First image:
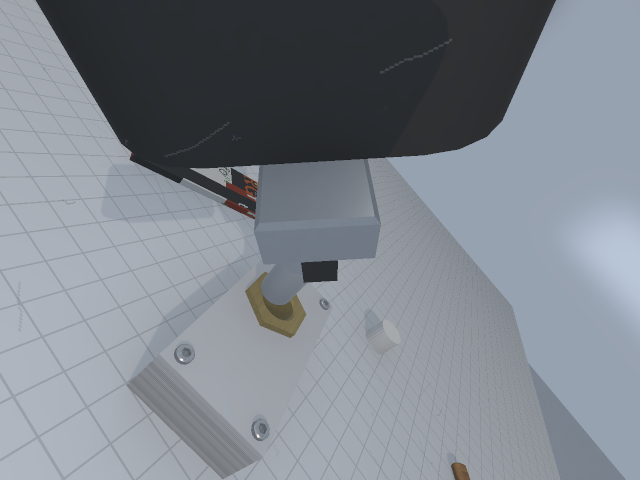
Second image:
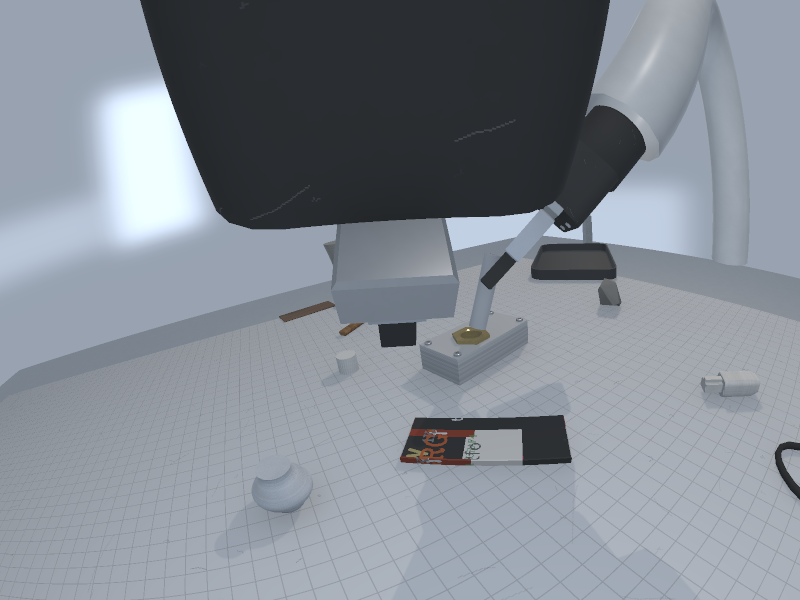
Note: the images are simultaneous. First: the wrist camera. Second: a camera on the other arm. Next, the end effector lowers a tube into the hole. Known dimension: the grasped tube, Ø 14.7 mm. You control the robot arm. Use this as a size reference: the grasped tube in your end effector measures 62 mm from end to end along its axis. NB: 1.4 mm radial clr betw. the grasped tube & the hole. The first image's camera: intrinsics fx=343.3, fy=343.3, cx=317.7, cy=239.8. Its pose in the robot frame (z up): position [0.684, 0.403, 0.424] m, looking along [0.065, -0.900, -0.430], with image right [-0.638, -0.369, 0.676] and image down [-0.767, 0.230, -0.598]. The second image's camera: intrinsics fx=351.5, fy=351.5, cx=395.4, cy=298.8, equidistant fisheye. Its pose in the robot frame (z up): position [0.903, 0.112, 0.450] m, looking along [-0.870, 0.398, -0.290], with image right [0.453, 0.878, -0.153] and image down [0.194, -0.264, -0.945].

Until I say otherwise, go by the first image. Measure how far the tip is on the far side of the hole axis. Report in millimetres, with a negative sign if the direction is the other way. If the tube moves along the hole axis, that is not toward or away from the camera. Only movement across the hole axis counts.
-4.0
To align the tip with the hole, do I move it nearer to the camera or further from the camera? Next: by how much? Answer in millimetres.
further, 4.0 mm
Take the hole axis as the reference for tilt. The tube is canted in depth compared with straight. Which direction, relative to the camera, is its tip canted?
Away from the camera
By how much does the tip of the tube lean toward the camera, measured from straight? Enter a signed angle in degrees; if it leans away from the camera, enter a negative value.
-18.4°
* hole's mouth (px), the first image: (279, 301)
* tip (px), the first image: (277, 289)
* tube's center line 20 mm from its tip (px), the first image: (296, 266)
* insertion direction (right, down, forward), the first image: [-0.68, 0.60, 0.43]
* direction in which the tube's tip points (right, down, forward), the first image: [-0.48, 0.55, 0.69]
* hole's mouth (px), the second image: (470, 333)
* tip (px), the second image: (477, 326)
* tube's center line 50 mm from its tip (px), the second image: (490, 268)
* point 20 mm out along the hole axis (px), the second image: (468, 311)
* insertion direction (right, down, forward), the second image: [0.15, 0.94, 0.29]
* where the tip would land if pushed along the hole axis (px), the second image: (477, 333)
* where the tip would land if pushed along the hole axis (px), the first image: (268, 297)
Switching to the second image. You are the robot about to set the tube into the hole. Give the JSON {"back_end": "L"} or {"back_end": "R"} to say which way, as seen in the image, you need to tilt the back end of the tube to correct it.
{"back_end": "L"}
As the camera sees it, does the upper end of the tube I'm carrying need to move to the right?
No
